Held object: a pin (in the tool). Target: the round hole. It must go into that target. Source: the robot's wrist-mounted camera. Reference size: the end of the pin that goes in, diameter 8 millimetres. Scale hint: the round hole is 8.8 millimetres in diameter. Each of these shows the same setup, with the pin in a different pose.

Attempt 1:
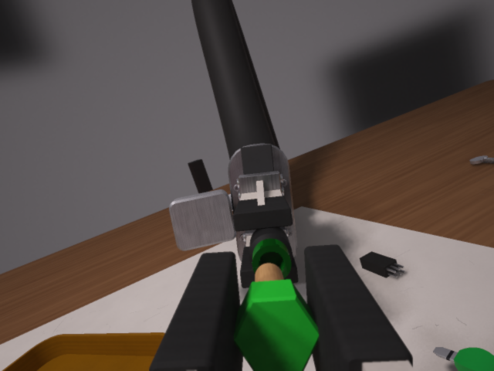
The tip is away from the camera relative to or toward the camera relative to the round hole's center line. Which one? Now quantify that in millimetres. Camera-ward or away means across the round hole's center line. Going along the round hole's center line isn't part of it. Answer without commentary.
toward, 4.1 mm
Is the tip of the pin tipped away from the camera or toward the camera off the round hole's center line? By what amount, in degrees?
away, 6 deg
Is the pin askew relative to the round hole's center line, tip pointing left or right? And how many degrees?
left, 1 deg

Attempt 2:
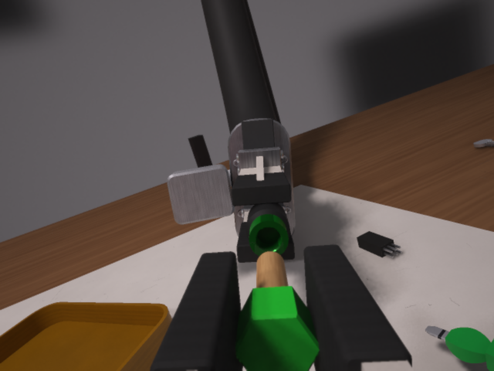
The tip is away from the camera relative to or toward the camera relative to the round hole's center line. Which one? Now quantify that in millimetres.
0.0 mm
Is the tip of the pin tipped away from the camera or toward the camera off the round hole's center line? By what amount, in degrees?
0 deg
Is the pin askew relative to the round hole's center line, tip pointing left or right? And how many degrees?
0 deg

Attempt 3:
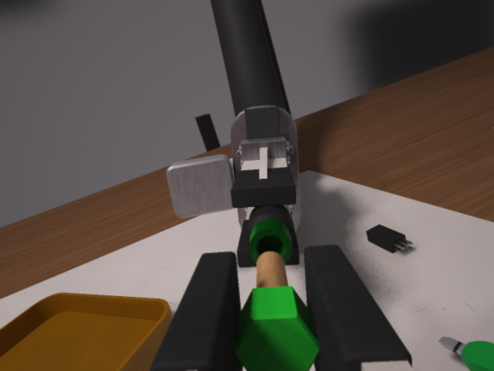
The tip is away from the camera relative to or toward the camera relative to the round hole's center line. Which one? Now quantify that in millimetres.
toward, 0.1 mm
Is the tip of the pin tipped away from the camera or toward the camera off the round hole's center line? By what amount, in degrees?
away, 4 deg
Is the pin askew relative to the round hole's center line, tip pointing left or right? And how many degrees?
left, 1 deg

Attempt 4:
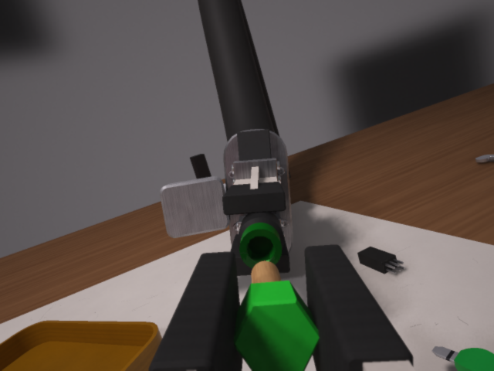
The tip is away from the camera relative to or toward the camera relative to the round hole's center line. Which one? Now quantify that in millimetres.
away, 3.3 mm
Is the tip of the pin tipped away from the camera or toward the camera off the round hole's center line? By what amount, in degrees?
away, 5 deg
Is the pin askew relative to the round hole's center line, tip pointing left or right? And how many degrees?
left, 3 deg

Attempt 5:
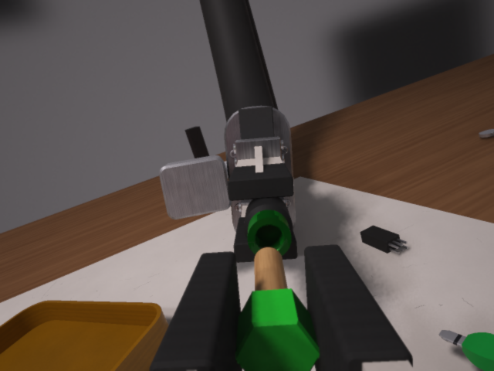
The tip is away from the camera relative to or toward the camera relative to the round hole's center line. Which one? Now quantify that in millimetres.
away, 2.8 mm
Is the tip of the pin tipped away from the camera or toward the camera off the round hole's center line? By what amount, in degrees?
toward, 2 deg
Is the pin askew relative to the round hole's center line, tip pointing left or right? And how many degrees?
left, 1 deg

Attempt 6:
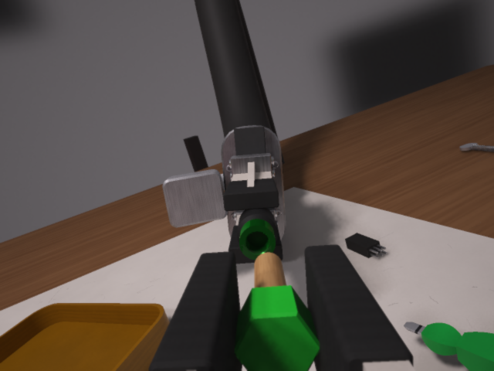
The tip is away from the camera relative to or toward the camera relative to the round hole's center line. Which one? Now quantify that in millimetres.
toward, 3.8 mm
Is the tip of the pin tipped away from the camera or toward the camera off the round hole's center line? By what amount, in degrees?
away, 1 deg
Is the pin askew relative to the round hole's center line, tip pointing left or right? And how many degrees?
0 deg

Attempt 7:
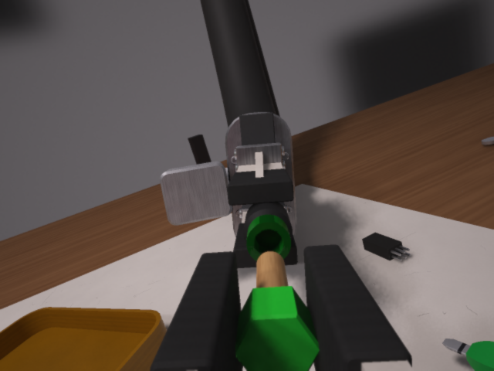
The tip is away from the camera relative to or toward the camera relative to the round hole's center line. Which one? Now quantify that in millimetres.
away, 3.4 mm
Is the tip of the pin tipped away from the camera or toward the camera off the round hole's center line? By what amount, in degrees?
0 deg
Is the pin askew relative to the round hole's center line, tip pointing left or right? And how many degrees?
0 deg
